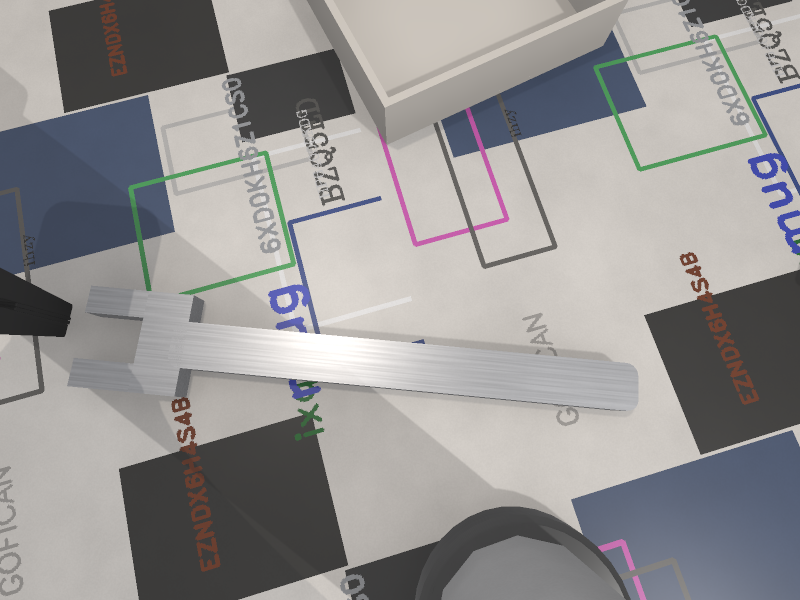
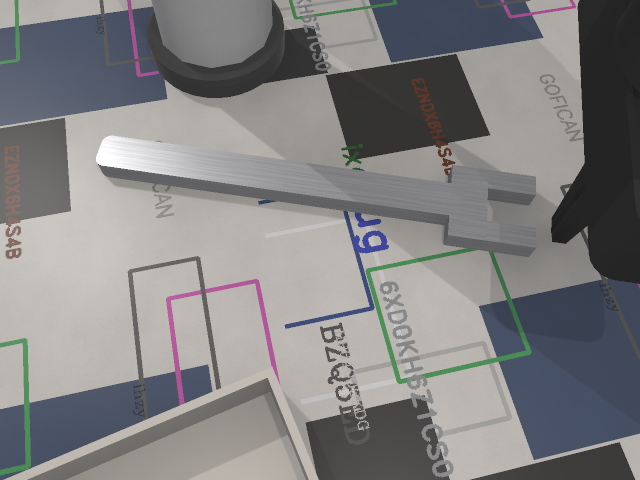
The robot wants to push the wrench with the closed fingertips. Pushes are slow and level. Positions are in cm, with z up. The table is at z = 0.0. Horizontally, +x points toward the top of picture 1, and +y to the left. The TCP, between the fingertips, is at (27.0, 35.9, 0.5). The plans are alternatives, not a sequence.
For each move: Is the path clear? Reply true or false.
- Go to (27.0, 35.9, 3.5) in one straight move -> true
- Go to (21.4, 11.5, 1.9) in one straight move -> false
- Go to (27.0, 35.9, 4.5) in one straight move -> true
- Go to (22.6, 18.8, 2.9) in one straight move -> false
